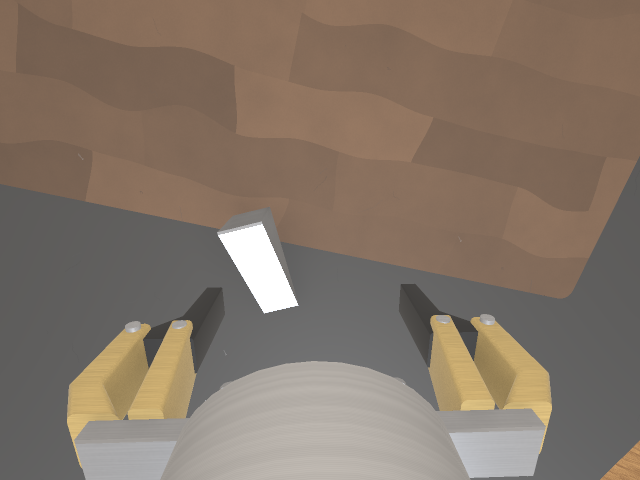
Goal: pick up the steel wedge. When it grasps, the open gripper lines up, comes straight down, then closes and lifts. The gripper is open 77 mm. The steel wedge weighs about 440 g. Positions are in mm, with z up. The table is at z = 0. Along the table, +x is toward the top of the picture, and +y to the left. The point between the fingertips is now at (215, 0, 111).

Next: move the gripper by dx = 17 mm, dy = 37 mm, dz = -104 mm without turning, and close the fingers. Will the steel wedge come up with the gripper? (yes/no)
yes

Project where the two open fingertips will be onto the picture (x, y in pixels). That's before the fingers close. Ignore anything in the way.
(205, 210) and (313, 209)

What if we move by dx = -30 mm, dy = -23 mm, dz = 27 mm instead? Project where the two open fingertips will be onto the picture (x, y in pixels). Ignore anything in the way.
(272, 404) and (469, 399)

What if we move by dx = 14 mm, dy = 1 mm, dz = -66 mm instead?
(246, 229) and (371, 227)
